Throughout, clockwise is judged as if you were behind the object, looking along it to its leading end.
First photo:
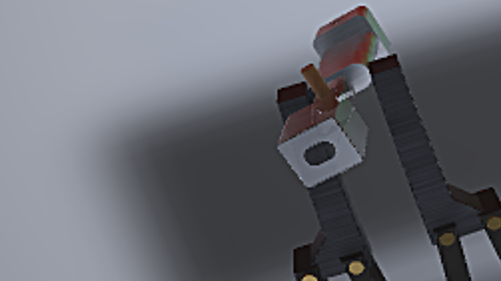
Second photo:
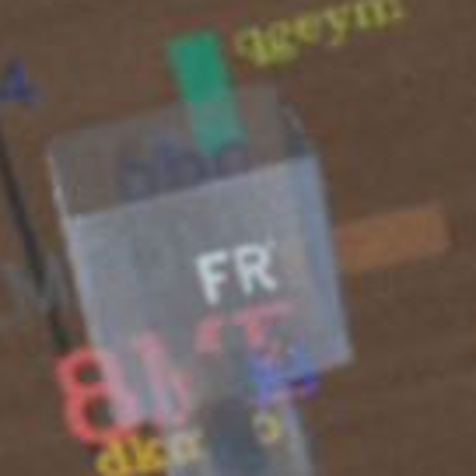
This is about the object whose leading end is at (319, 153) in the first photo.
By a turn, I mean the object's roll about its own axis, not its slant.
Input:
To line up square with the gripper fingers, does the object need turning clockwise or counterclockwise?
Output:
Counterclockwise

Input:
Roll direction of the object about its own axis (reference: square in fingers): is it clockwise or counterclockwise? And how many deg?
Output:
Clockwise, 15°
